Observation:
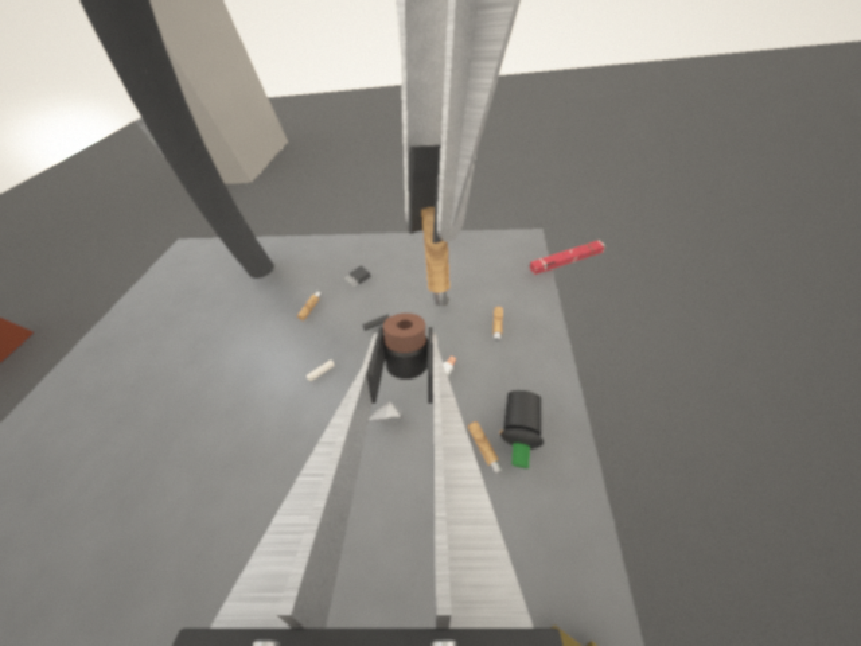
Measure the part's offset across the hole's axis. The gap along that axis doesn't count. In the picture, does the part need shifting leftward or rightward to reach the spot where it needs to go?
It needs shifting leftward.
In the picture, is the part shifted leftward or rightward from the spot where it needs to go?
It's shifted rightward.
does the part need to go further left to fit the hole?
yes
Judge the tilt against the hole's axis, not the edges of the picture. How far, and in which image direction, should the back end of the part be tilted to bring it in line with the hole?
4.1° to the right
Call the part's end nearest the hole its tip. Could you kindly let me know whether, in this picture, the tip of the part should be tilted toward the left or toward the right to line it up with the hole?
The tip should be tilted toward the left.
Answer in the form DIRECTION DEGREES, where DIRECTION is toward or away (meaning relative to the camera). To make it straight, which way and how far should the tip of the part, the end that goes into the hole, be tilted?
away 3.4
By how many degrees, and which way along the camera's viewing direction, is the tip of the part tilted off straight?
3.4° toward the camera
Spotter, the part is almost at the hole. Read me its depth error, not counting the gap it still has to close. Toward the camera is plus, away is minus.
-22.5 mm
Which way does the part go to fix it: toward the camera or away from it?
Toward the camera, 22.5 mm.
